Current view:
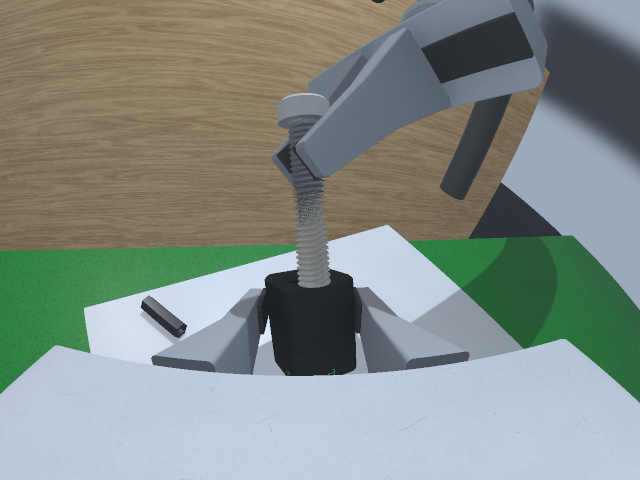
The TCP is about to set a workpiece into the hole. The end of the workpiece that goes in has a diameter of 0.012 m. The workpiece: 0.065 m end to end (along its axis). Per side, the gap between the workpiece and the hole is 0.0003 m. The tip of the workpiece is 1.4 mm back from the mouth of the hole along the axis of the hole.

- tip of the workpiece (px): (314, 283)
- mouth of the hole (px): (303, 278)
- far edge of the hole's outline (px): (303, 275)
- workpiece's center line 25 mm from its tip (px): (310, 213)
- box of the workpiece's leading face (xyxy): [298, 279, 330, 288]
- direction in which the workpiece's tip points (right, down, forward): [0.06, 0.99, 0.11]
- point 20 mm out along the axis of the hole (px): (299, 229)
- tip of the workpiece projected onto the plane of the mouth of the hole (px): (314, 287)

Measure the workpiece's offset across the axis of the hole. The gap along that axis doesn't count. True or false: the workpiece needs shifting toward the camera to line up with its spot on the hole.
False

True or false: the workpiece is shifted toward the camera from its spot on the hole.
True

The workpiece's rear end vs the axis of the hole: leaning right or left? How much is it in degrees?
1 degree right

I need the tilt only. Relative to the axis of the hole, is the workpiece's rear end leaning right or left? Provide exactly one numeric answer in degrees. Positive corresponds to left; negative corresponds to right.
-1
